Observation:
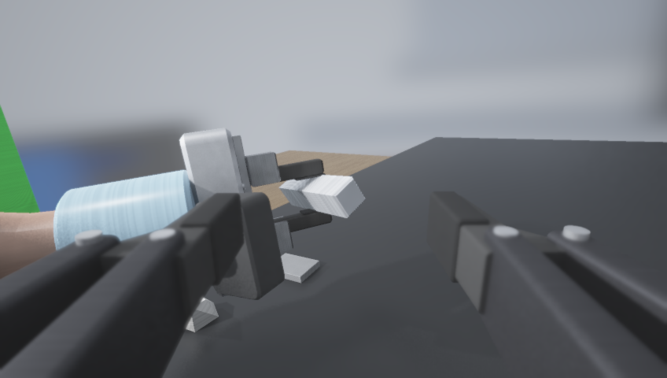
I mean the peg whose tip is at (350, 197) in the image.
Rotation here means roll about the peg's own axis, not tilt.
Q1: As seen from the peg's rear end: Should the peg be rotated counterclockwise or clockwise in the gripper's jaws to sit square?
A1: counterclockwise

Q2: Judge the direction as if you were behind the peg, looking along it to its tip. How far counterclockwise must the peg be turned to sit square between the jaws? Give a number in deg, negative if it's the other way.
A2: 26

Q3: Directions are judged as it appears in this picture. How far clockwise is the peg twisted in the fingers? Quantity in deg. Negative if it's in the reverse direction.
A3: -26
